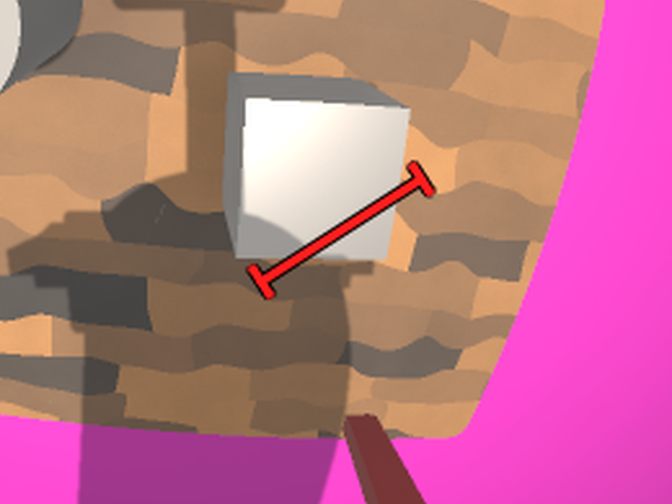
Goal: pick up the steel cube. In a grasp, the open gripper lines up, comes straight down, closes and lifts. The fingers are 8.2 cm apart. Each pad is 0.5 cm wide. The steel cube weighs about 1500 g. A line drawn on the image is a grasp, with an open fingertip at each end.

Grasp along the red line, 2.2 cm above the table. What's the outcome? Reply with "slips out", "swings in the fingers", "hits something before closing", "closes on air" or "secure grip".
slips out
